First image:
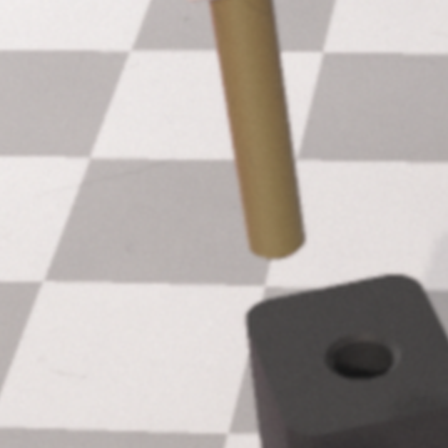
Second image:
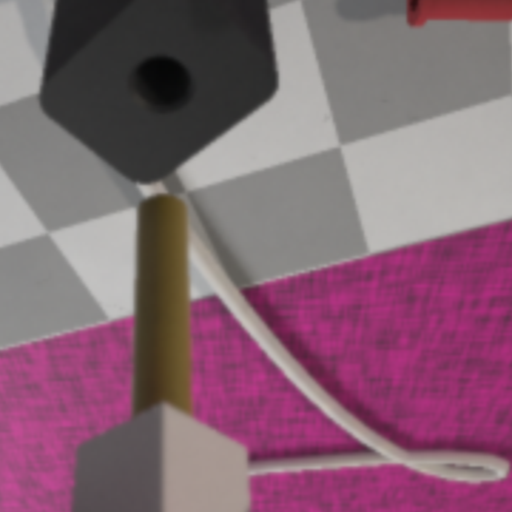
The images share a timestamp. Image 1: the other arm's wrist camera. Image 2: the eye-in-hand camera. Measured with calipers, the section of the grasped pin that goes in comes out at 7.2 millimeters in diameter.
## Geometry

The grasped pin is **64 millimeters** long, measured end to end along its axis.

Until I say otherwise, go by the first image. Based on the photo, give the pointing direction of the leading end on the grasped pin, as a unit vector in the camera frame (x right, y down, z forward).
[0.09, 0.72, 0.69]
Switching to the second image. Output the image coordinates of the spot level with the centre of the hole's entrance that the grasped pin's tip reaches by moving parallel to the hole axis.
(162, 147)
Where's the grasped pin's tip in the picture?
(162, 208)
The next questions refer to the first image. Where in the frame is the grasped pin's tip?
(277, 246)
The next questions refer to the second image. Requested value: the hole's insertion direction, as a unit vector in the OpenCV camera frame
[0.00, -0.79, 0.61]
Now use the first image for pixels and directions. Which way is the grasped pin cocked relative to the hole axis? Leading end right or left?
Right
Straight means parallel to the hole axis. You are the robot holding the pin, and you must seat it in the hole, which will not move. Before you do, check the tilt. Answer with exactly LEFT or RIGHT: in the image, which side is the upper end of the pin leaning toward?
LEFT
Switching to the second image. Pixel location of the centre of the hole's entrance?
(161, 84)
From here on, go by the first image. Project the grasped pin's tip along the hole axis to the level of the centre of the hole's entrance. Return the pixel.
(287, 334)
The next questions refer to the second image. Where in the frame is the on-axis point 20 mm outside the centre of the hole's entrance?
(161, 180)
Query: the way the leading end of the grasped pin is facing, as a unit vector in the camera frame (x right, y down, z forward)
[-0.01, -0.82, 0.58]
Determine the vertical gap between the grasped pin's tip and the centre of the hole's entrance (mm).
13.3 mm
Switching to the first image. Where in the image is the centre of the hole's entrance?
(362, 356)
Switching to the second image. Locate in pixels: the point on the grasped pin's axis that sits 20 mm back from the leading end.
(162, 324)
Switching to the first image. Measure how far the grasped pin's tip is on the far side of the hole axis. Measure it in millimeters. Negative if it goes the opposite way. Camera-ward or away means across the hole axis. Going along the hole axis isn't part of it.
5.7
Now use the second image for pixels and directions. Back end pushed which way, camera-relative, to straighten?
Toward the camera.
